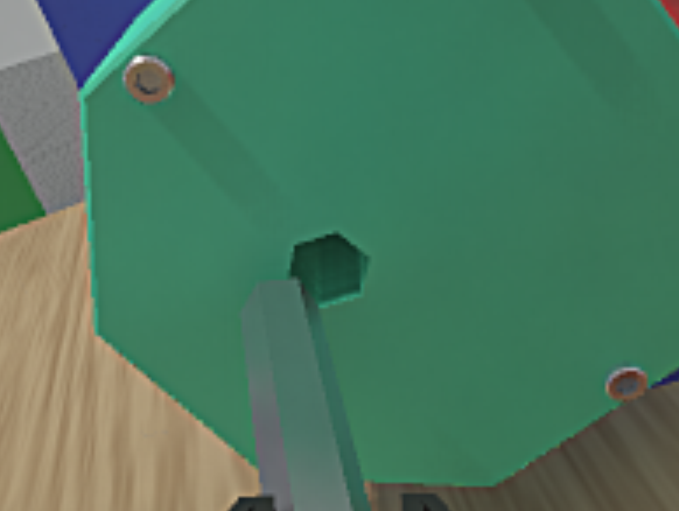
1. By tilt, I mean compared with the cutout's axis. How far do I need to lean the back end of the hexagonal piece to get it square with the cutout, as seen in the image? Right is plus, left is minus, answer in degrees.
-9°
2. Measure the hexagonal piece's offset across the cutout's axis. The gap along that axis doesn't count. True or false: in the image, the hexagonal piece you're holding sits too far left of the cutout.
True
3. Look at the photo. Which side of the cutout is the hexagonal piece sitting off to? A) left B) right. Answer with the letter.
A
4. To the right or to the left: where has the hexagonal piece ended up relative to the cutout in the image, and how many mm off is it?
To the left, 7.1 mm
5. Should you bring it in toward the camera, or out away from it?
In toward the camera
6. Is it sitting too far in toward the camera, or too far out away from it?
Too far out away from it
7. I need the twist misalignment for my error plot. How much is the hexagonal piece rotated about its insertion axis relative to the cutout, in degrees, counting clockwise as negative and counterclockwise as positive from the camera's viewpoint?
-18°
